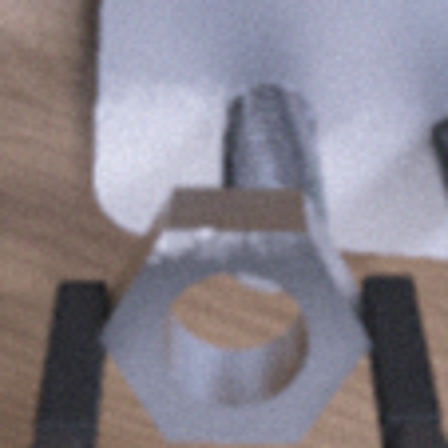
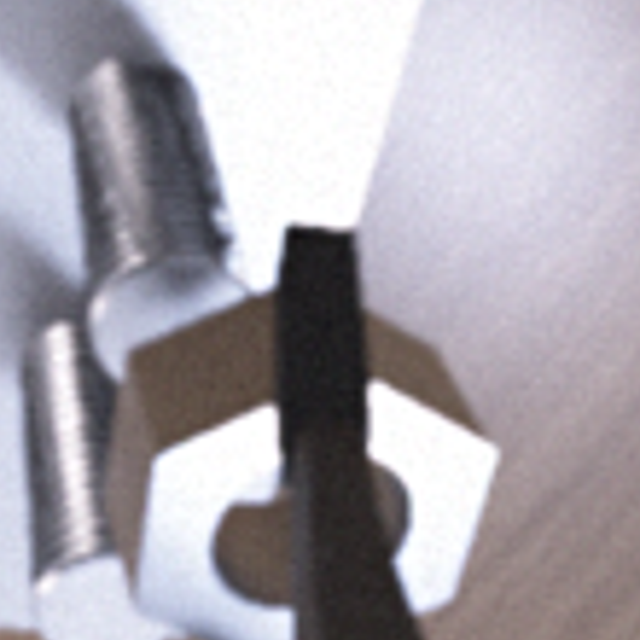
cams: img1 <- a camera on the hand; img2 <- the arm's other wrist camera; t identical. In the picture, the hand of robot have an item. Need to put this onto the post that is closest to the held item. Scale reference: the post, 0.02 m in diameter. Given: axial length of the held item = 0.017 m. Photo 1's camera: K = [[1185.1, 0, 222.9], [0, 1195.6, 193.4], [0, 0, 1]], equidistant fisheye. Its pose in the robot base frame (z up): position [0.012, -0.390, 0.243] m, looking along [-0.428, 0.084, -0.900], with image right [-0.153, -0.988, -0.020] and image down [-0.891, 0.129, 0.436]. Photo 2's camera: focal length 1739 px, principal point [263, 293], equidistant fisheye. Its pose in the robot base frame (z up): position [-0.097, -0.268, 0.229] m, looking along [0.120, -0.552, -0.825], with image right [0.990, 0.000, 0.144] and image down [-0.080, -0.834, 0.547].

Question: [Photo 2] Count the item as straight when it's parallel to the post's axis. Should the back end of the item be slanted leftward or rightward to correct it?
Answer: It should be slanted leftward.

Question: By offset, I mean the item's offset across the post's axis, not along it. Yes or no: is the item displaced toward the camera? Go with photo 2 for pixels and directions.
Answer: Yes

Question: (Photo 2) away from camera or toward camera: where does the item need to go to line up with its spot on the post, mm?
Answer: away from camera, 4.1 mm

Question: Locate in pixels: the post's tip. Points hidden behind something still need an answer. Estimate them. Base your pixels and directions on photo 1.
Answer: [274, 245]

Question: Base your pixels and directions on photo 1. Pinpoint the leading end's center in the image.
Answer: [236, 289]

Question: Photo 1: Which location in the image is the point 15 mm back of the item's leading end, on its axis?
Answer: [235, 335]

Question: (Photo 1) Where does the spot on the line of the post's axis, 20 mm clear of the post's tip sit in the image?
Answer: [276, 307]

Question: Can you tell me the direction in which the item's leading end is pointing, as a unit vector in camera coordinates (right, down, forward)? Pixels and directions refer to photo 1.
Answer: [0.02, -0.34, 0.94]

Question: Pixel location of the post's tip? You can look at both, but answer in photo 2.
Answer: [175, 330]

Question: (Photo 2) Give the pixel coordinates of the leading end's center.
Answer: [269, 423]

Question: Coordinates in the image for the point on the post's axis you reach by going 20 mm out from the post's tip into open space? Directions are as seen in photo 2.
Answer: [195, 438]

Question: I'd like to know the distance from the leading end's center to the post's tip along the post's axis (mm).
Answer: 25.1 mm

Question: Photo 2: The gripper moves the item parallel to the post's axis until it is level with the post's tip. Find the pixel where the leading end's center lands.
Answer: [236, 287]

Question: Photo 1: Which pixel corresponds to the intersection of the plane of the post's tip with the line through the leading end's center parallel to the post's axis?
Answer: [237, 212]
